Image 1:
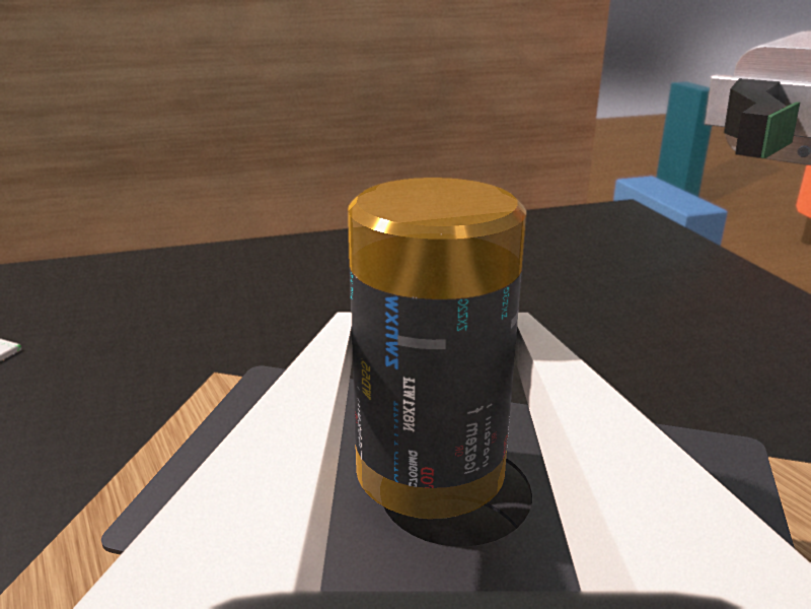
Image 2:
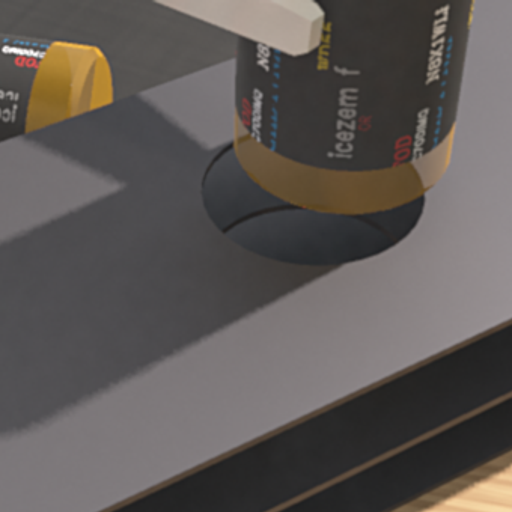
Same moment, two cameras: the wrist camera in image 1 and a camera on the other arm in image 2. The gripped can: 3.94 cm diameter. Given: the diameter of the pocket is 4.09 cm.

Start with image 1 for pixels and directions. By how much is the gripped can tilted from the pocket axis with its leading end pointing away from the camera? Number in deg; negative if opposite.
-1
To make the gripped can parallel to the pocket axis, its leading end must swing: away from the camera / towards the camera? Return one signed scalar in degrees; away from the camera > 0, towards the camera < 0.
1
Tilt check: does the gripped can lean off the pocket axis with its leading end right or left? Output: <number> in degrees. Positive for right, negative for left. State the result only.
0
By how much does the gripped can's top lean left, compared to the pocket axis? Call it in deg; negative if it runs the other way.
0
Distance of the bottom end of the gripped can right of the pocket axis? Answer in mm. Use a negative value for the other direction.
-7
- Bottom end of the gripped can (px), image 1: (430, 472)
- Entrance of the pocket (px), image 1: (455, 489)
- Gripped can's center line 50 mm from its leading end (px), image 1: (434, 303)
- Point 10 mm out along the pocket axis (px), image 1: (456, 460)
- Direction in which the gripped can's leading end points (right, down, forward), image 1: [0.00, 0.90, 0.43]
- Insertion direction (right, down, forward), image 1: [0.00, 0.90, 0.45]
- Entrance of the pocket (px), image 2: (313, 190)
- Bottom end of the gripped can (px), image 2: (341, 150)
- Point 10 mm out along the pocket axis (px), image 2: (316, 146)
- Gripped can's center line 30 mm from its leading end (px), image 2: (353, 9)
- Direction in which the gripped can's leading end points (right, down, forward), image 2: [-0.01, 0.67, 0.74]
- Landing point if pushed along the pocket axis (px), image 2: (339, 174)
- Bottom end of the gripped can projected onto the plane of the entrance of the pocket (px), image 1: (429, 488)
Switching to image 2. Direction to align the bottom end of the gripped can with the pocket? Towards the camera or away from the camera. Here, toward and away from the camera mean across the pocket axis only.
Towards
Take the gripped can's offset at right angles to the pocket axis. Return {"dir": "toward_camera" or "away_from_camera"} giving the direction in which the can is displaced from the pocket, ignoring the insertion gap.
{"dir": "away_from_camera"}
